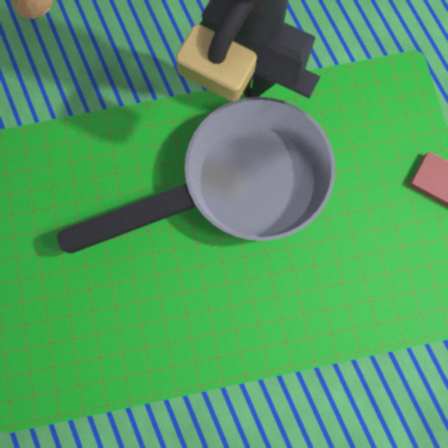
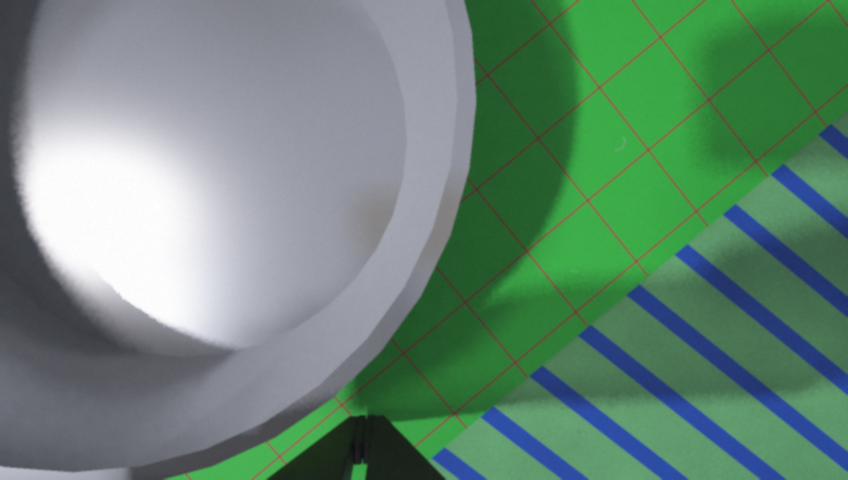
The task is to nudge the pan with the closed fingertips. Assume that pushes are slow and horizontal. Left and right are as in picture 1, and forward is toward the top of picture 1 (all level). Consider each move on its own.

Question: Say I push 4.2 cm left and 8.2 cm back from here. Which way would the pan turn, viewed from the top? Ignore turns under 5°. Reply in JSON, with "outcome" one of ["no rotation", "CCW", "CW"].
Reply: {"outcome": "CCW"}

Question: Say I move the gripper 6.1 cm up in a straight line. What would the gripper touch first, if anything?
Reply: Nothing

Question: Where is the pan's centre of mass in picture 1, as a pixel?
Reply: [249, 179]

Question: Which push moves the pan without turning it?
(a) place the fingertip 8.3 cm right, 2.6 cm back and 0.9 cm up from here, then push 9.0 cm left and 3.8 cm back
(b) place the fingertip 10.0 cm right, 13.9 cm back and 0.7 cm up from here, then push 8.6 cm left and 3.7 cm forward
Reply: (b)

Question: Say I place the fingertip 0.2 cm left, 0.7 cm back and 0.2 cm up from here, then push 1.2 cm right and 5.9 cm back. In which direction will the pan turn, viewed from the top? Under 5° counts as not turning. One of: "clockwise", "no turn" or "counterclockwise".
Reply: clockwise

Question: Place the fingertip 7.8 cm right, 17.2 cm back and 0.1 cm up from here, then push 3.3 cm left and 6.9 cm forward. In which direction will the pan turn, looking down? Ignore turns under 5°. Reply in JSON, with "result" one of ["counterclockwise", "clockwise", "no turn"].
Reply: {"result": "counterclockwise"}
